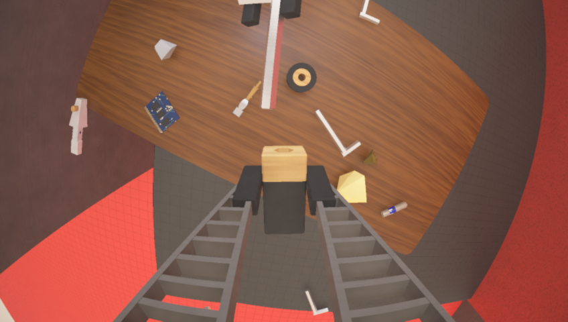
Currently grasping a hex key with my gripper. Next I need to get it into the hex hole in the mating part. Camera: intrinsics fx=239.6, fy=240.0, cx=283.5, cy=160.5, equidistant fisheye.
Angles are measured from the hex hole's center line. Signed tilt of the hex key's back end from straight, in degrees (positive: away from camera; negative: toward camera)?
+8°
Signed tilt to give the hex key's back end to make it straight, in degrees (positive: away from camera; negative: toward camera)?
-8°
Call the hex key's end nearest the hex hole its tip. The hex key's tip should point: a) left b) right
b
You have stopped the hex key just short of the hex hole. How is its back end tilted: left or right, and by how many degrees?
Right, 5°
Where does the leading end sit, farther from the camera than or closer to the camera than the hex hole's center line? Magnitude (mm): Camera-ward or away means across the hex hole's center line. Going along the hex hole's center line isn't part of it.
farther, 26 mm
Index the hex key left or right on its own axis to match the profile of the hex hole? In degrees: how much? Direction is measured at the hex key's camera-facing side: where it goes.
Unclear from this view: probably between 5° left and 24° right. A closer look or another angle would help.
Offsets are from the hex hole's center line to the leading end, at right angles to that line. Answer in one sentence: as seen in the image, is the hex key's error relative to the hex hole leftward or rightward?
Its error is leftward.
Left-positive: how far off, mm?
8 mm
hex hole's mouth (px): (283, 150)
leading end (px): (267, 108)
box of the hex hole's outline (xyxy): [273, 148, 293, 152]
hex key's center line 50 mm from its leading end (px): (275, 24)
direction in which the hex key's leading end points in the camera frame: [-0.09, 0.99, 0.14]
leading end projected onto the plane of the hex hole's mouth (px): (267, 139)
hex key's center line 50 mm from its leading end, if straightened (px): (266, 20)
